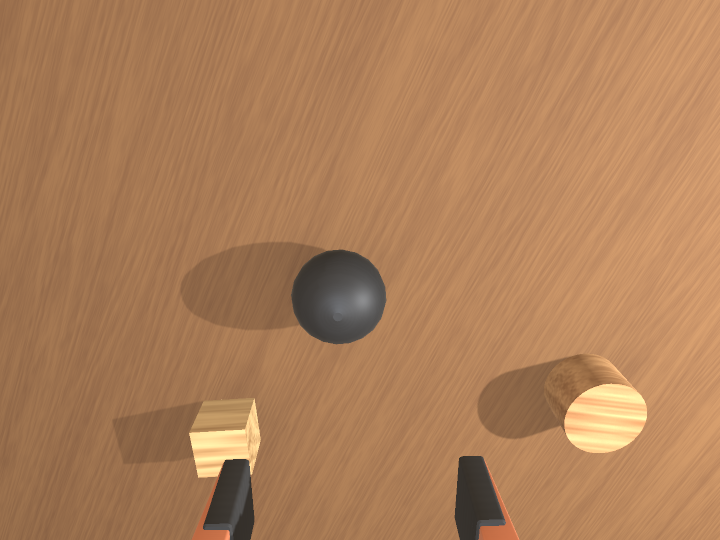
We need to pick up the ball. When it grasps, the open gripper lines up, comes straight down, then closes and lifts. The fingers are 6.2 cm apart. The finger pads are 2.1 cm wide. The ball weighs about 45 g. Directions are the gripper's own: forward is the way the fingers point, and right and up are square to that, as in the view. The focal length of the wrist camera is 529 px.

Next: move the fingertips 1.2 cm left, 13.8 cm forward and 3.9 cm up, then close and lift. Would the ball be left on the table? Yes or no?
Yes

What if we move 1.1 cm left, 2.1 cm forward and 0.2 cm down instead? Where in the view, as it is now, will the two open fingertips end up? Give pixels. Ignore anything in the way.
(232, 451) and (413, 449)

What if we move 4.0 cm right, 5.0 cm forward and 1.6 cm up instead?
(378, 359) and (539, 357)

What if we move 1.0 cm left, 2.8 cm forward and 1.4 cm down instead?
(239, 466) and (411, 464)
